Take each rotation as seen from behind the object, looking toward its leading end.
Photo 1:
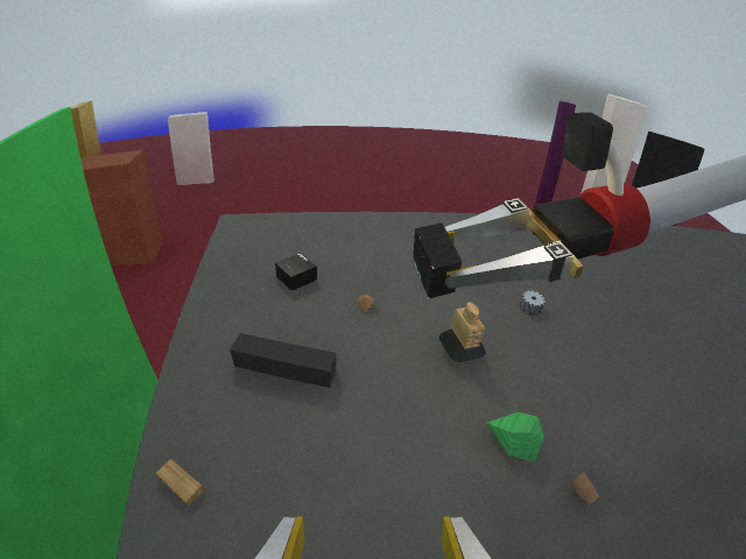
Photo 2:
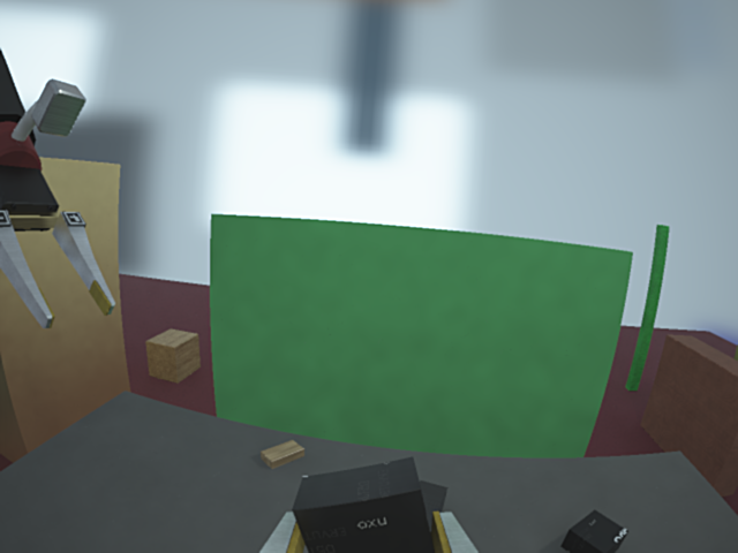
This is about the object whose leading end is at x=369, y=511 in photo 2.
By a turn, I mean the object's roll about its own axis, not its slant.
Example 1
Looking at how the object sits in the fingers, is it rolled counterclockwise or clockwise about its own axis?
Counterclockwise
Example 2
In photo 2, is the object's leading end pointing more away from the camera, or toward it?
Away
